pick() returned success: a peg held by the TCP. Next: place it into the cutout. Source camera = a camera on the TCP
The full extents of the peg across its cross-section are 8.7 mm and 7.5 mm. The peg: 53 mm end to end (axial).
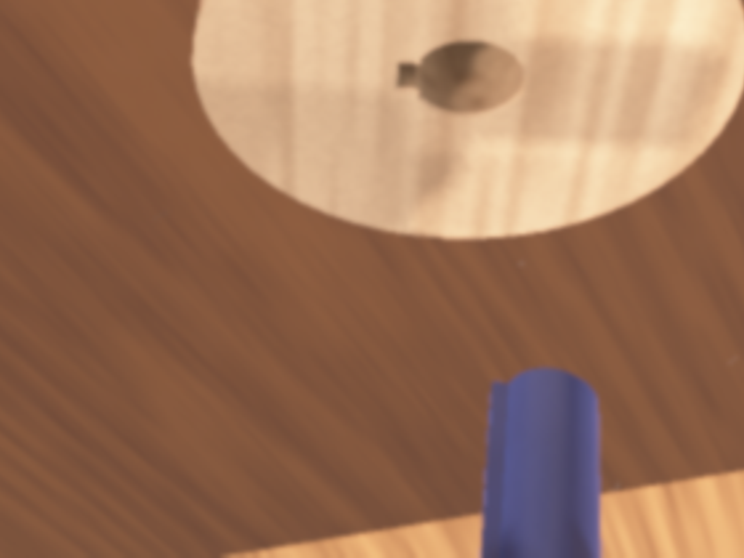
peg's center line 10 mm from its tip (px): (549, 513)
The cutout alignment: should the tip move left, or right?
left
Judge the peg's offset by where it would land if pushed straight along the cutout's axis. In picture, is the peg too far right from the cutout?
Yes
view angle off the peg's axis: 52°
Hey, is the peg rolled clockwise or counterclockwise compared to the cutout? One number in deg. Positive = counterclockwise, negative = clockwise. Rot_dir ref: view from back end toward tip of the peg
0
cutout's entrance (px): (468, 80)
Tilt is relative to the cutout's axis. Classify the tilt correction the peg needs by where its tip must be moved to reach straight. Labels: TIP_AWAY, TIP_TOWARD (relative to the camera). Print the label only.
TIP_TOWARD
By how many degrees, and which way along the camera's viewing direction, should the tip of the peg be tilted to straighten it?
11° toward the camera
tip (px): (551, 396)
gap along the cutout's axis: 10.6 mm
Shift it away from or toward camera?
Toward
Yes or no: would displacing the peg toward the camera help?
Yes
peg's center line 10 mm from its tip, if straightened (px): (566, 528)
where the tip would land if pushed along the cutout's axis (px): (538, 277)
